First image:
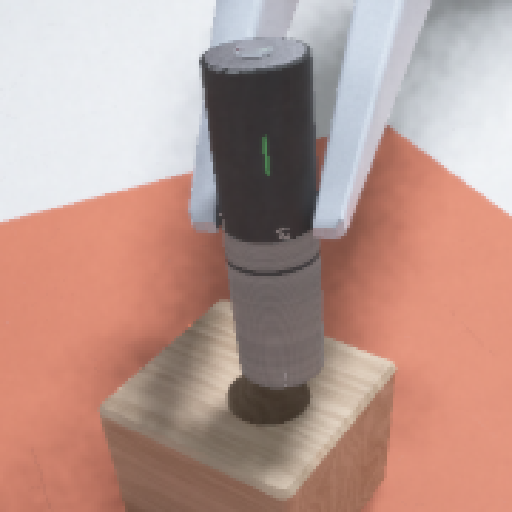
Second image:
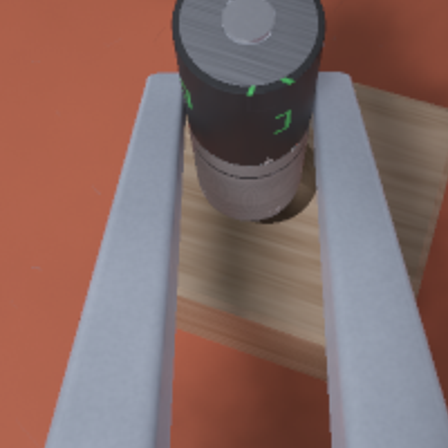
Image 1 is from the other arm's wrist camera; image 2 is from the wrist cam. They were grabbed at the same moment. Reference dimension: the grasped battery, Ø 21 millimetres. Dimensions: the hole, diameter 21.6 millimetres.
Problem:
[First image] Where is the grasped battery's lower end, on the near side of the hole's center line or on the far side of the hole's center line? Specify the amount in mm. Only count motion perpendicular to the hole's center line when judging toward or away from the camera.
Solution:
far side, 1.4 mm
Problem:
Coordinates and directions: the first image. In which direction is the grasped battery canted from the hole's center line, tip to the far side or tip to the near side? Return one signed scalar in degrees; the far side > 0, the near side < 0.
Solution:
-4
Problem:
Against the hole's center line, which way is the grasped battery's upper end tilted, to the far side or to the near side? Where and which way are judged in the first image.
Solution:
far side
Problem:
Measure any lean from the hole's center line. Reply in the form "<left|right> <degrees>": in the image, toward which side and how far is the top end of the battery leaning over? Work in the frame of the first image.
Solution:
left 2
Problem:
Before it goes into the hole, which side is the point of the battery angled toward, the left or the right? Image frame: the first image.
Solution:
It's angled toward the right.
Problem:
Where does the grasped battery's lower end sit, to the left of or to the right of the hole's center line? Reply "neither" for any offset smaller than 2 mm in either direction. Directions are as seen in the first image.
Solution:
right
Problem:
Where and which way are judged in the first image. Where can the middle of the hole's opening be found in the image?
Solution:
(268, 395)
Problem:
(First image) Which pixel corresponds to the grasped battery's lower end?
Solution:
(282, 363)
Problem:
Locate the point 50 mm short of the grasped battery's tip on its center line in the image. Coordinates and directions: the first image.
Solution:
(264, 160)
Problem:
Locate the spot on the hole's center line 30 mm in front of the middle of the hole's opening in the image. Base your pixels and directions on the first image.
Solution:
(263, 296)
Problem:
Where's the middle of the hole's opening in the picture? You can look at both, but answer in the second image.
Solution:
(267, 173)
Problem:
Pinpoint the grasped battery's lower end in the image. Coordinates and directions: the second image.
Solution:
(249, 169)
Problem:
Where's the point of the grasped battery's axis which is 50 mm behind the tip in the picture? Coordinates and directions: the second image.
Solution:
(248, 76)
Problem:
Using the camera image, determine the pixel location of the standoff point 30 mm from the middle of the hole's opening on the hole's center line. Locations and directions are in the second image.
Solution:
(260, 117)
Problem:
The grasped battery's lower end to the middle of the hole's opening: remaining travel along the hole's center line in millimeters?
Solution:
9.3 mm
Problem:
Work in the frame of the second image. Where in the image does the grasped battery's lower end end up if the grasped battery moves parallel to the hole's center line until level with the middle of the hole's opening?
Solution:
(252, 185)
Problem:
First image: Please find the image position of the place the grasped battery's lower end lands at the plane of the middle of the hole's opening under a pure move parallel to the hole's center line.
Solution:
(283, 391)
